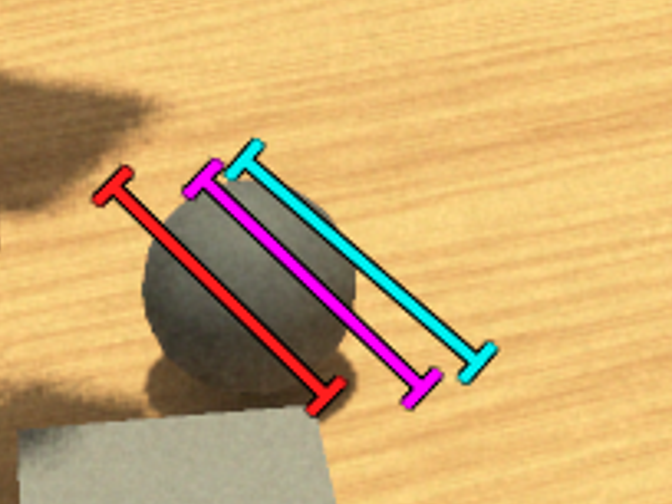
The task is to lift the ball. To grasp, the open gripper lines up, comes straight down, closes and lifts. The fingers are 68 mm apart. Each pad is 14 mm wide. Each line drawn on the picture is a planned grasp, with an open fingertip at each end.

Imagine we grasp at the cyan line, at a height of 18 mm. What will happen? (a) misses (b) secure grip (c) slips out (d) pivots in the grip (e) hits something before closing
c
